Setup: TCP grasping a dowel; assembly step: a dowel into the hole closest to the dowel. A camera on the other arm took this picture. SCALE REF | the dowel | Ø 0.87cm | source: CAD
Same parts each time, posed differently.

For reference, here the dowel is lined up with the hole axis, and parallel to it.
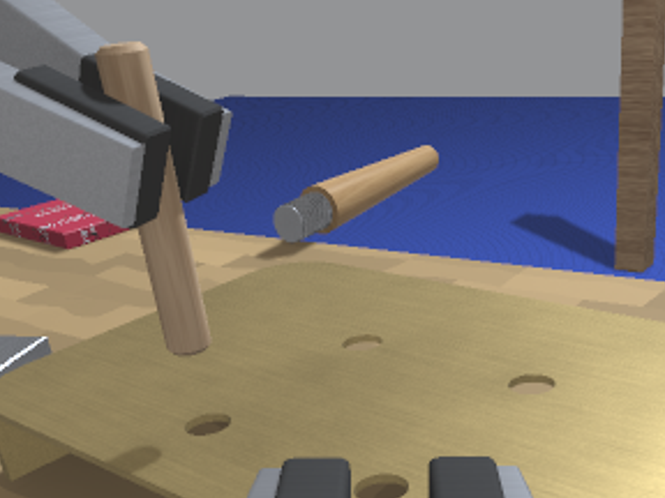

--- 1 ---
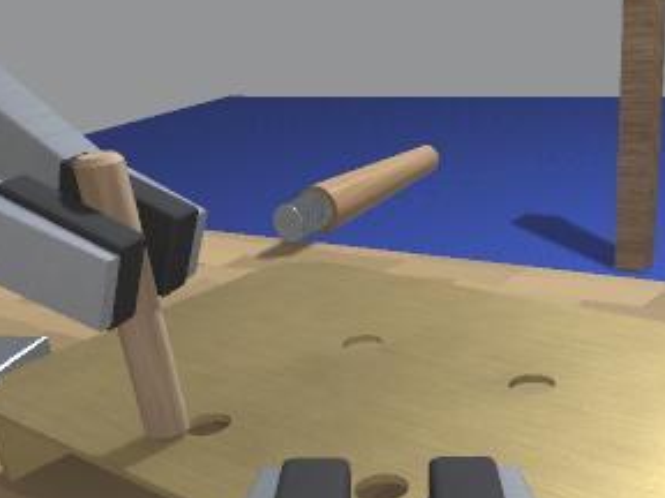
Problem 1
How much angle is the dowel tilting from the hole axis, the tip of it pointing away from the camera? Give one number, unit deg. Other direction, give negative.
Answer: 0

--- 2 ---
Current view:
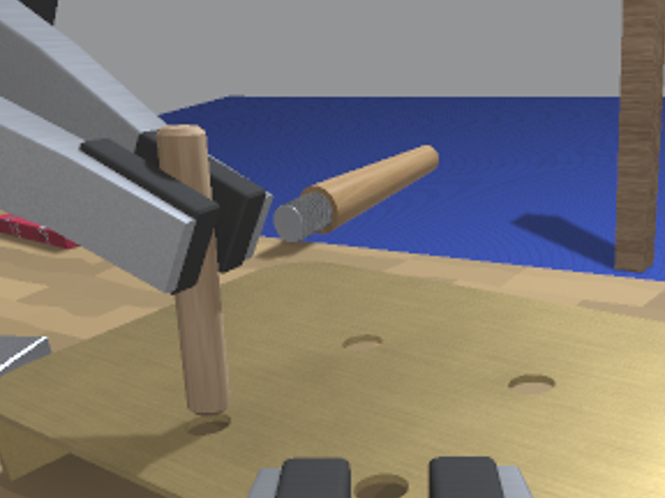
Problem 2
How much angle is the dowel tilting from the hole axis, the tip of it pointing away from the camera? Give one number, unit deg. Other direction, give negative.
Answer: -3

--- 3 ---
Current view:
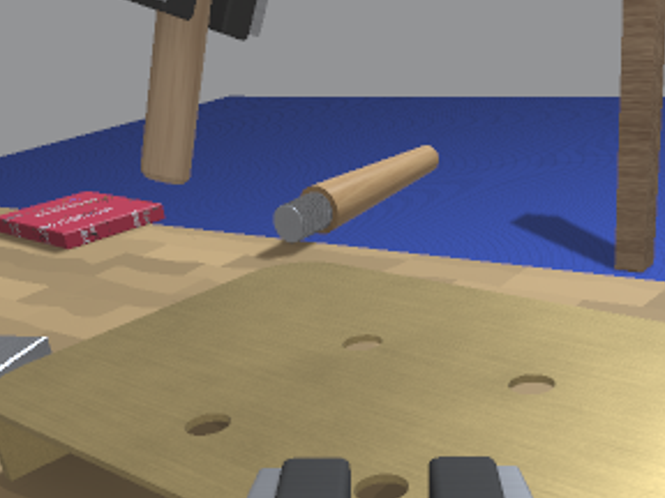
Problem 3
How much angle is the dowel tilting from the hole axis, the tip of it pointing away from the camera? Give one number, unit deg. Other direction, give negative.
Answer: -5

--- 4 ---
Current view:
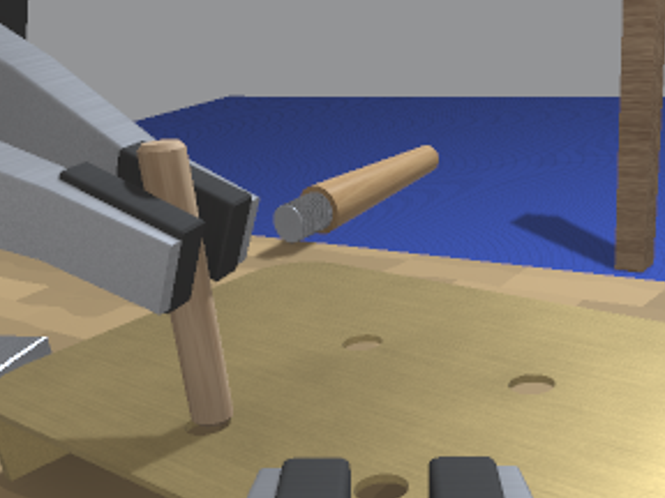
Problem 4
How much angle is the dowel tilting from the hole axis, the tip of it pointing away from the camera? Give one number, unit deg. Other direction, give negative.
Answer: -3

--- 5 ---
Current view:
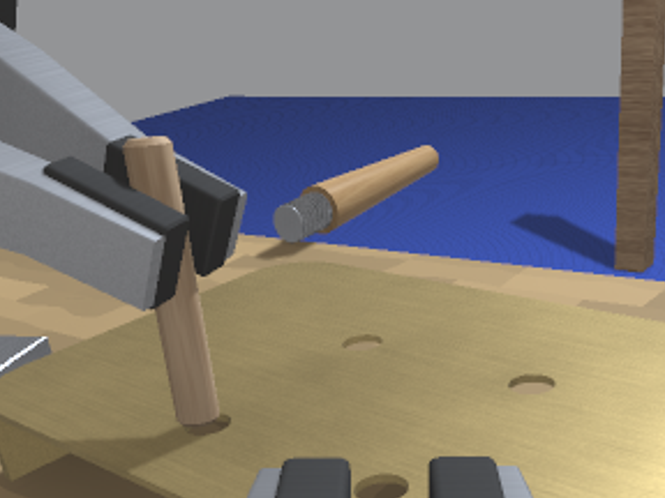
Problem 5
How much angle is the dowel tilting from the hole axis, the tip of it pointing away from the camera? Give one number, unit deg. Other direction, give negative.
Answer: -6

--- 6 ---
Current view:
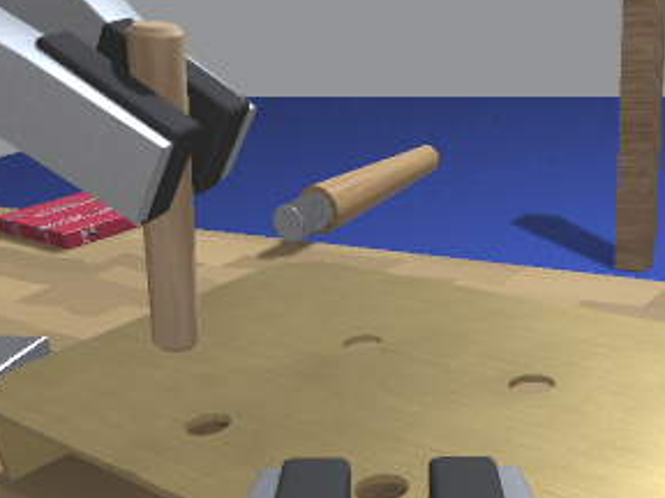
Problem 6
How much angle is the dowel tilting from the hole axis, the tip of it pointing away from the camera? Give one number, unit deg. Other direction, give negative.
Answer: 7

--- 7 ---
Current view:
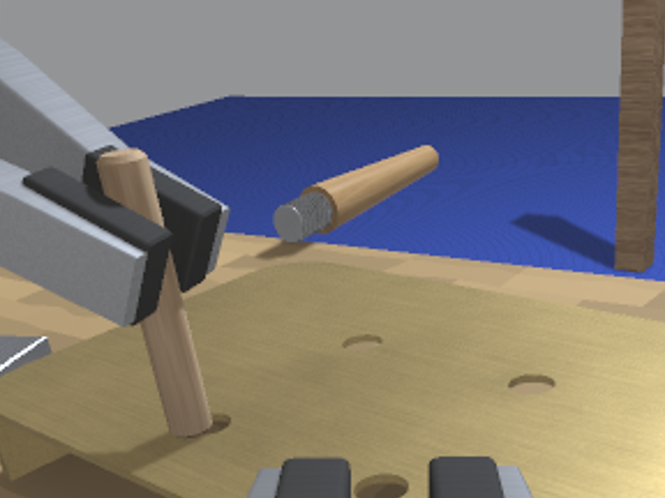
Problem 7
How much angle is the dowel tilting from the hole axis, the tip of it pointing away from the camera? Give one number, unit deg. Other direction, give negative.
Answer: -1
